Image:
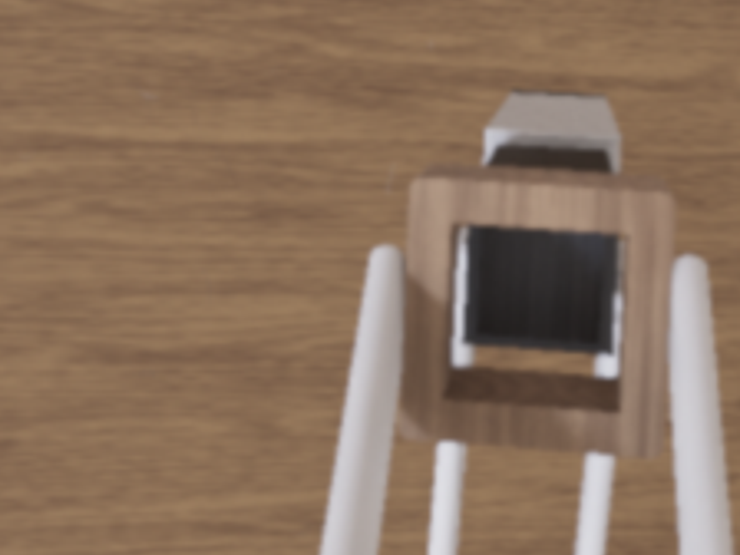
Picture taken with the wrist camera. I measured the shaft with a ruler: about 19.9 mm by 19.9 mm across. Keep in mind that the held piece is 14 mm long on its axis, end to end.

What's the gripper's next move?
It's lined up and straight, so slide it straight on.

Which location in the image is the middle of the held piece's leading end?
(538, 289)

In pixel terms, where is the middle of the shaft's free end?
(540, 278)

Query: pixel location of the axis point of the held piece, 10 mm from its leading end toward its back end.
(536, 308)

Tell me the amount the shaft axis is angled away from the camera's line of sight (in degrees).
12

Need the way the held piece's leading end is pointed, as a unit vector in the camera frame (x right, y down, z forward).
[0.09, -0.02, 1.00]

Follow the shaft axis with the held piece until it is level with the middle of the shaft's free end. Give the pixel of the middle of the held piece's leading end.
(540, 279)

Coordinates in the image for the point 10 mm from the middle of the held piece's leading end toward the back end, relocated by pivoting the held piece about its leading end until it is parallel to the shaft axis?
(536, 308)

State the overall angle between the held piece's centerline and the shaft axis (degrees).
0
